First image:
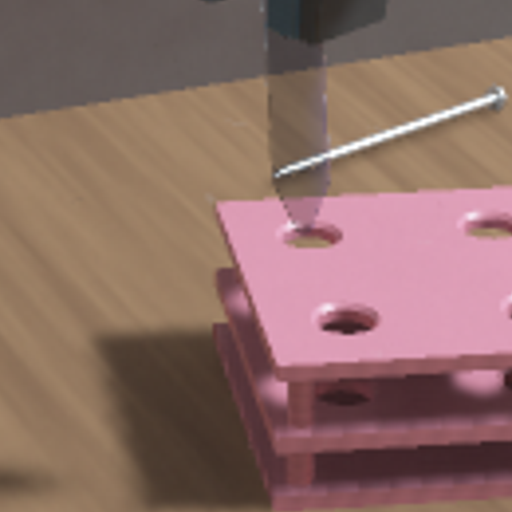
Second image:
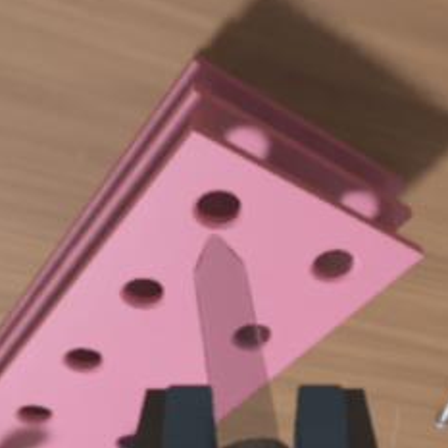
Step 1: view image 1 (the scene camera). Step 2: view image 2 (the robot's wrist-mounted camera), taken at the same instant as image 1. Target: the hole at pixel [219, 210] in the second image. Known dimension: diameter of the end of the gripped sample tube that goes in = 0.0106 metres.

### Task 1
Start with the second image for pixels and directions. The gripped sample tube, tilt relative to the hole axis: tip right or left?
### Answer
left

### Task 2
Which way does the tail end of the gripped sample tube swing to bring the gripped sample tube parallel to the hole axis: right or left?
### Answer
left

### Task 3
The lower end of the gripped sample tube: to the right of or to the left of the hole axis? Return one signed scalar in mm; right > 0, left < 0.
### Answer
-1.3

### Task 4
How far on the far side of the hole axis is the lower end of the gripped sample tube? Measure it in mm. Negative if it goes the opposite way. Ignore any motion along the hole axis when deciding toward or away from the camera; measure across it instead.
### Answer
-13.2

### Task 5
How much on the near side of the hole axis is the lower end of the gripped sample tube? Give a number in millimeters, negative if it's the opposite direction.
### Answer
13.2

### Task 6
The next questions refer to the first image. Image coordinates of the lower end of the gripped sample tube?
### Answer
[303, 231]

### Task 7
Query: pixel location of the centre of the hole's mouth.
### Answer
[345, 318]

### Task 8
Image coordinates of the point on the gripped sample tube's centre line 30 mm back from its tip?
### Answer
[295, 75]

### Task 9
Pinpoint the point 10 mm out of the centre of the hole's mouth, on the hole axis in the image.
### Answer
[347, 269]

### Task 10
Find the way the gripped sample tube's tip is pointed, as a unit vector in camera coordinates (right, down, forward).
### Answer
[0.06, 0.97, 0.25]

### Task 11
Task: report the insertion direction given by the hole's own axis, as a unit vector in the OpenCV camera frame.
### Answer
[-0.01, 0.94, 0.33]

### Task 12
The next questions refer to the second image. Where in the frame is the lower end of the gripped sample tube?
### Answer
[214, 238]

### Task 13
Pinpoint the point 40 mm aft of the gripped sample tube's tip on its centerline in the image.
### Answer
[241, 404]

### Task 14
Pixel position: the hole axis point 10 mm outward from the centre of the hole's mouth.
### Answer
[219, 240]

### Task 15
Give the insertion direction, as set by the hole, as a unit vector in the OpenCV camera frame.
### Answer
[-0.05, -0.77, 0.64]

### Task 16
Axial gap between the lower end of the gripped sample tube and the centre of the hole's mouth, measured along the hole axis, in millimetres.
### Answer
22.5 mm

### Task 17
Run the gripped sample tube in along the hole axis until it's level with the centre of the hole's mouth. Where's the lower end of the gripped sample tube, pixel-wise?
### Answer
[212, 166]

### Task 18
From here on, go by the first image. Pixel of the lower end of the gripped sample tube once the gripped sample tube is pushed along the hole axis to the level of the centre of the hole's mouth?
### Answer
[300, 341]
